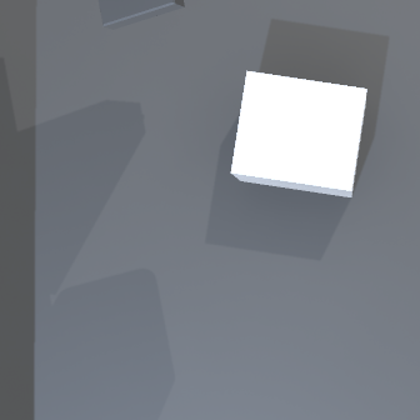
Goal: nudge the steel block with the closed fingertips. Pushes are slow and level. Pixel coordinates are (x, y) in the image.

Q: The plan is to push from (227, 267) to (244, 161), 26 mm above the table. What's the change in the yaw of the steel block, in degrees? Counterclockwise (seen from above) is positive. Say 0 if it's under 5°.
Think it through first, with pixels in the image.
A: In the image, it goes mostly up.
The center of mass is at (301, 136).
The push's line passes left of the center of mass.
Pushing up, left of the center of mass, turns it clockwise.
Answer: -19
